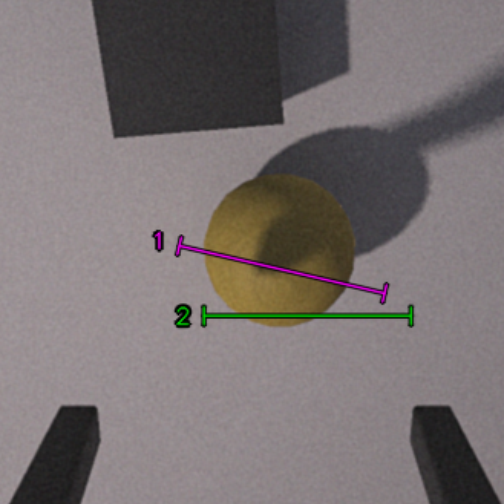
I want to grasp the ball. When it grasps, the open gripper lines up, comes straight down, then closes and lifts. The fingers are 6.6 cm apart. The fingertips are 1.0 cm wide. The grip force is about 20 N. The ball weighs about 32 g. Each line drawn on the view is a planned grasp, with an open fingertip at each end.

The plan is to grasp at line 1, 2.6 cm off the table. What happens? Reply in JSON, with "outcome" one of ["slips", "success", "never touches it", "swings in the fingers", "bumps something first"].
{"outcome": "success"}
